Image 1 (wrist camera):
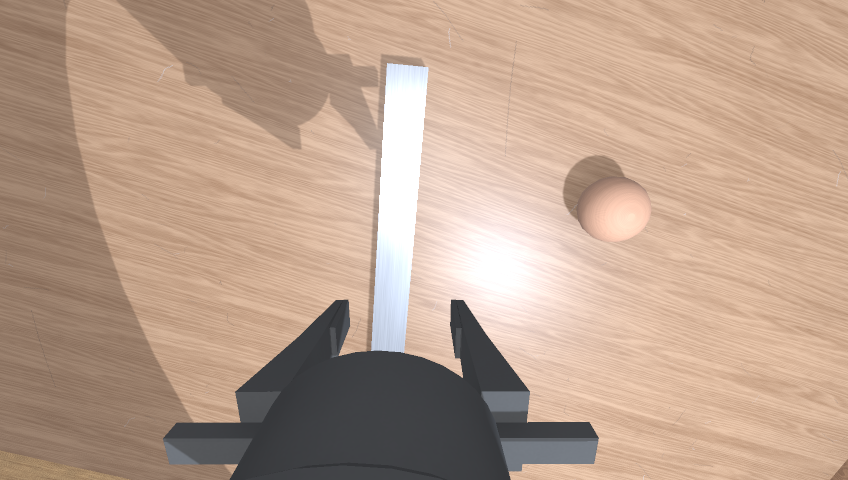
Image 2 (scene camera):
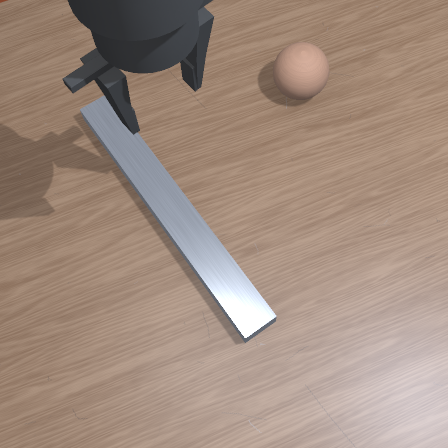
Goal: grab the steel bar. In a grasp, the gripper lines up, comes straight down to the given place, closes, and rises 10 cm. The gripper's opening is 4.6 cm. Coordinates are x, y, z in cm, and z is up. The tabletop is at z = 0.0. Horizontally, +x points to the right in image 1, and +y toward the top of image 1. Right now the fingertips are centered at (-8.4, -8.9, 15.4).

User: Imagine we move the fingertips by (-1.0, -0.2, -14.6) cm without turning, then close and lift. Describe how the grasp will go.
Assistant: It's held firmly, and lifts cleanly.

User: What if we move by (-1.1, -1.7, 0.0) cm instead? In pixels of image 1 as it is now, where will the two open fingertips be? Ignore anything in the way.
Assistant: (328, 344) and (426, 344)

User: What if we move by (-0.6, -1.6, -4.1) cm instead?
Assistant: (355, 303) and (433, 303)

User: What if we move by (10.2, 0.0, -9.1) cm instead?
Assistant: (518, 250) and (583, 250)

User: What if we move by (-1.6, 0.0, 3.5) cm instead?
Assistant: (286, 359) and (414, 359)
